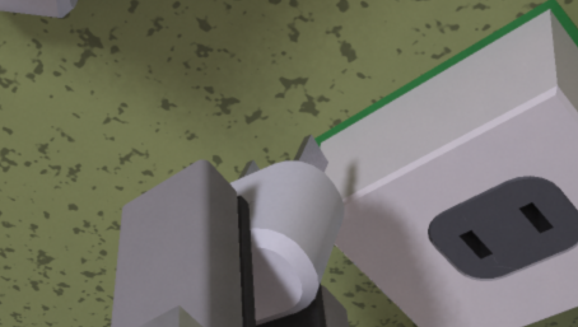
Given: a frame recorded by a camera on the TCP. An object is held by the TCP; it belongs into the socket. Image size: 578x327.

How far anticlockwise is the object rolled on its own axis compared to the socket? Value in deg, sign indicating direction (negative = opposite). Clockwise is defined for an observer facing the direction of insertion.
-7
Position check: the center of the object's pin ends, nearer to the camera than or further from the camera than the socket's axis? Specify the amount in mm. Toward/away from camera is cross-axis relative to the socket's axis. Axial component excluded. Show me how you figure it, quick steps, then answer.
Tip at (287, 161), socket at (505, 231)
Gap along the axis ≈ 2.8 mm
Pushed straight in, it lands at (289, 152)
Its miss has a component of 65.3 px nearer to the camera
Scale that way ≈ 4.04 px/mm
Offset = 65.3 / 4.04 = 16.2 mm
Final answer: Nearer, 16.2 mm
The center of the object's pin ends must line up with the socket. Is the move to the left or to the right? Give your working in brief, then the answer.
Tip at (287, 161), socket at (505, 231)
Gap along the axis ≈ 2.8 mm
Pushed straight in, it lands at (289, 152)
Its miss has a component of 221.9 px to the left
Scale that way ≈ 5.42 px/mm
Offset = 221.9 / 5.42 = 40.9 mm
Final answer: Right
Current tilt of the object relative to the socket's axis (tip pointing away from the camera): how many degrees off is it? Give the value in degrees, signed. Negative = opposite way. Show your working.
Tip at (287, 161)
20 mm back along its center line: (259, 220)
If it were straight, that would be at (271, 235)
The difference has a component of 13.4 px nearer to the camera
At about 4.33 px/mm, that's 13.4 / 4.33 = 3.1 mm
Its rear end leans asin(3.1 / 20) = 9° that way, so its tip points further from the camera
Final answer: 9
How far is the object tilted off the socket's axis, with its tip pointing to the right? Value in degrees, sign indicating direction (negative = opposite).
6
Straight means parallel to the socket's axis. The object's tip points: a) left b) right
b
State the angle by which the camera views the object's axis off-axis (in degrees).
33°
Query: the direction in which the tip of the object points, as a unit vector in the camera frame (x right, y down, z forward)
[0.31, -0.58, 0.75]
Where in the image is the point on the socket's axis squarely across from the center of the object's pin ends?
(505, 241)
